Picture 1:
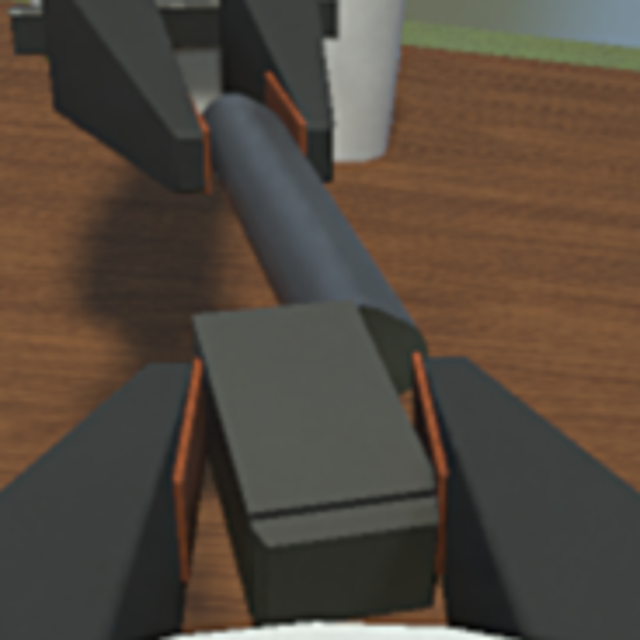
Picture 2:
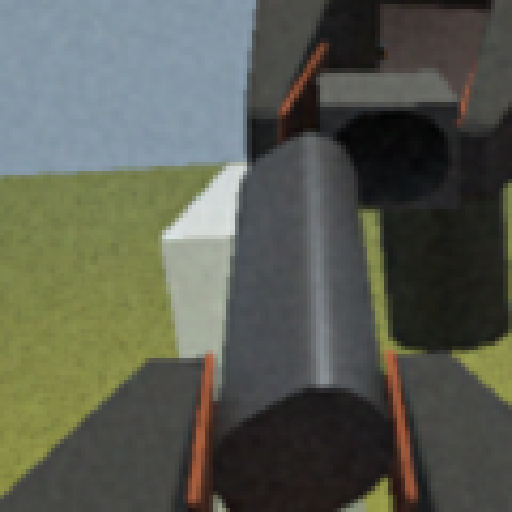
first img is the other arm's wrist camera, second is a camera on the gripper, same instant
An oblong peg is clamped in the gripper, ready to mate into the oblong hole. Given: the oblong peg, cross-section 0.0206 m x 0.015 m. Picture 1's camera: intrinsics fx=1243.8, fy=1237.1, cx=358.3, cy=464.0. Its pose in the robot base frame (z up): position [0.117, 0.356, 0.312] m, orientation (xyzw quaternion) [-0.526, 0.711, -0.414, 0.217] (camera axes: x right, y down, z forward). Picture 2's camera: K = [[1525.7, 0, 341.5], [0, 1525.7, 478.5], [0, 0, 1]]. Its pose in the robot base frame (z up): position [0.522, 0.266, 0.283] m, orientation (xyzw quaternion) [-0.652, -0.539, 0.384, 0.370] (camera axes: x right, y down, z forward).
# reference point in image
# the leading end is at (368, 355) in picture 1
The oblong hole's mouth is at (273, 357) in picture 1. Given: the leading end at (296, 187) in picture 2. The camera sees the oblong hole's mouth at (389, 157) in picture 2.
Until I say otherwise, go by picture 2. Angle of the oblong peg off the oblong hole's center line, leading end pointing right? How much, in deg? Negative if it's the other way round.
-1
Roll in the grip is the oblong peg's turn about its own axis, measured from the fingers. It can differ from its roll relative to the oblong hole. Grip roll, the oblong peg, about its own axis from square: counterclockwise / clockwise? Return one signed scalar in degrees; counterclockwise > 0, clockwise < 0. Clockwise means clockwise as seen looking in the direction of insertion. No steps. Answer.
31
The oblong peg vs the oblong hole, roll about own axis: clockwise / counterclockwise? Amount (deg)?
counterclockwise, 31°
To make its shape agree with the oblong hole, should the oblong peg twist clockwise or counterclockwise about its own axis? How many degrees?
clockwise, 31°
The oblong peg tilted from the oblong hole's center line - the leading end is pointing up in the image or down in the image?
up
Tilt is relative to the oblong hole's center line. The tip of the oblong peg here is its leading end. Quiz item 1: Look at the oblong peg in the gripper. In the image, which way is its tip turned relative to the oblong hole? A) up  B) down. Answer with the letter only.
A
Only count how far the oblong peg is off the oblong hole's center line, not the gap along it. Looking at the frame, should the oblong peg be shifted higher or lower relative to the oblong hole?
Higher
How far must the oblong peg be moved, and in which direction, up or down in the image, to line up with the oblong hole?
4 mm up
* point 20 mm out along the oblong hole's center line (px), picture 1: (247, 286)
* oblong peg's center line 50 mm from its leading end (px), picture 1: (295, 227)
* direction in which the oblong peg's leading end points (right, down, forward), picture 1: [0.27, 0.55, -0.79]
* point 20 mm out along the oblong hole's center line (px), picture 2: (396, 179)
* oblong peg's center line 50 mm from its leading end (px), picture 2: (298, 291)
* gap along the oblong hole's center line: 4 mm
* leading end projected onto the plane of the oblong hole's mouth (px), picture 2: (296, 183)
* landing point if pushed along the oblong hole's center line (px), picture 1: (374, 369)
